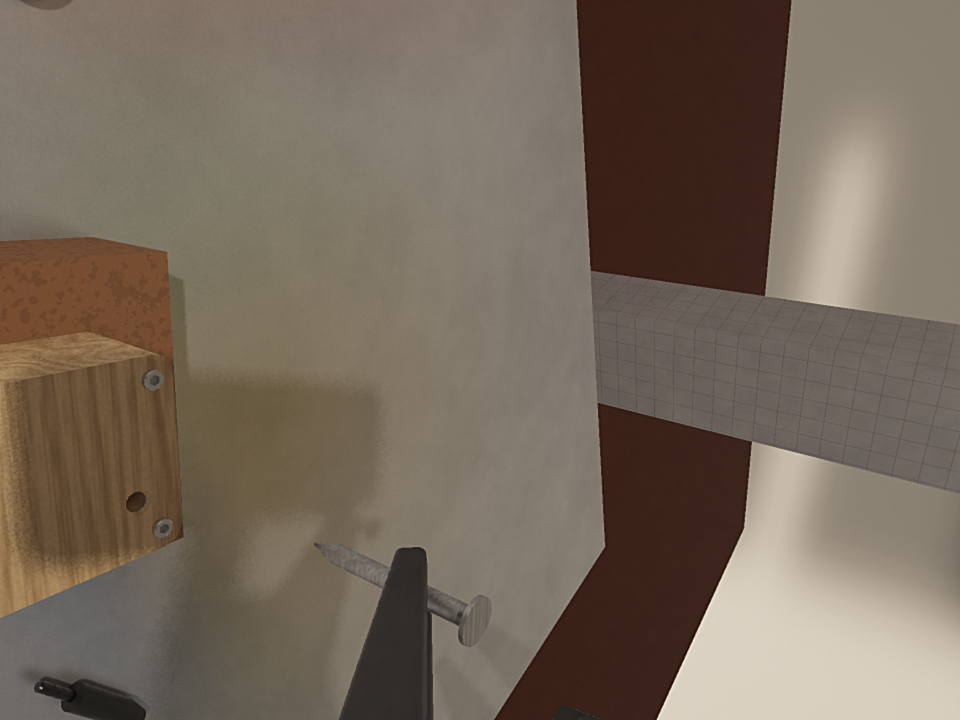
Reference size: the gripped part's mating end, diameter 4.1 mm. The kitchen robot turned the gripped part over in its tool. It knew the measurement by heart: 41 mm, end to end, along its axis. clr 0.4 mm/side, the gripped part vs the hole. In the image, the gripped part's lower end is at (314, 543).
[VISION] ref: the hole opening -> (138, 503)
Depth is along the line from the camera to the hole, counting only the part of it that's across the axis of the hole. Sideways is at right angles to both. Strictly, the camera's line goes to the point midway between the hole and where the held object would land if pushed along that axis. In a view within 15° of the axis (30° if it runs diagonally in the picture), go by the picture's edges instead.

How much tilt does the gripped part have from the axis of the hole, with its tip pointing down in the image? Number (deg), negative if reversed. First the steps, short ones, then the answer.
Tip at (314, 543)
30 mm back along its center line: (428, 598)
If it were straight, that would be at (428, 598)
The difference has a component of 0.0 px down in the image
At about 5.7 px/mm, that's 0.0 / 5.7 = 0.0 mm
Its back end leans asin(0.0 / 30) = 0° that way
So: 0
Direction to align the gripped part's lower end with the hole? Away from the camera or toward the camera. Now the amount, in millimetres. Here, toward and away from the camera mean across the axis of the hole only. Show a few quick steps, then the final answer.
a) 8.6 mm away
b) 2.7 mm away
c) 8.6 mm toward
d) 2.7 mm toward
Tip at (314, 543), hole at (138, 503)
Gap along the axis ≈ 43.8 mm
Pushed straight in, it lands at (187, 482)
Its miss has a component of 30.0 px away from the camera
Scale that way ≈ 3.47 px/mm
Offset = 30.0 / 3.47 = 8.6 mm
So: c
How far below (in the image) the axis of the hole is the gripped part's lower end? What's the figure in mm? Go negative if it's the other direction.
-8.9
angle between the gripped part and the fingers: 56 degrees
